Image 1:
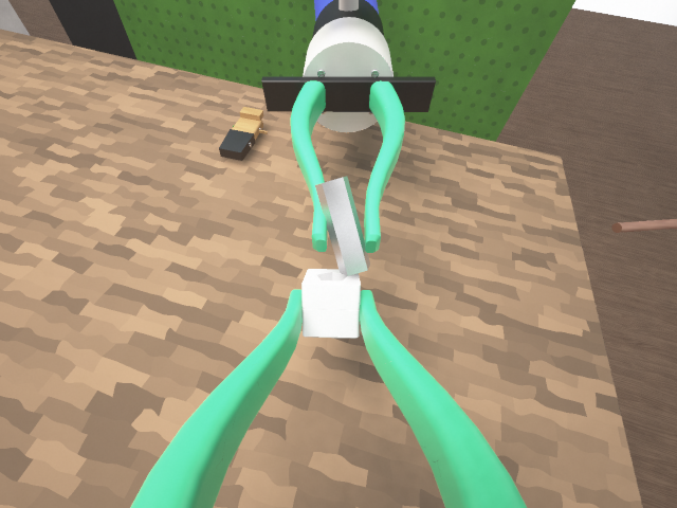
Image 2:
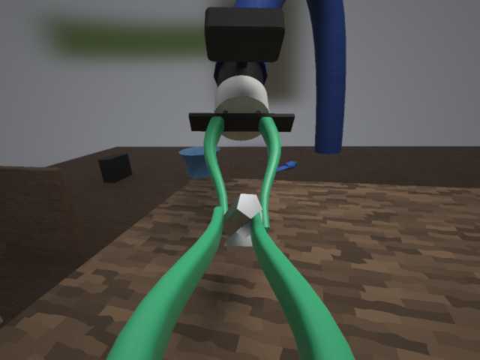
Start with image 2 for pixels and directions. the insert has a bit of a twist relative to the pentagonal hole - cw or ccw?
ccw
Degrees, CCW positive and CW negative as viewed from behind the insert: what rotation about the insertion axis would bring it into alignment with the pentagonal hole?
-5°
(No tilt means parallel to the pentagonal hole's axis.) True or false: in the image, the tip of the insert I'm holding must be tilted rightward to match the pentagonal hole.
True
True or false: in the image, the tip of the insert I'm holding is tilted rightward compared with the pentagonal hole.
False
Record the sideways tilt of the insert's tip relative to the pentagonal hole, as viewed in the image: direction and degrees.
Left, 16°
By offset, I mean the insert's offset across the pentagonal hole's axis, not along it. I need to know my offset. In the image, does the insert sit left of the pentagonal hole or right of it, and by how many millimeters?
Left of it, 10.8 mm
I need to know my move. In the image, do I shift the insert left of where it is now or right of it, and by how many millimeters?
Right of it, 10.8 mm
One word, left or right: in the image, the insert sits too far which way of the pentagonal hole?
left
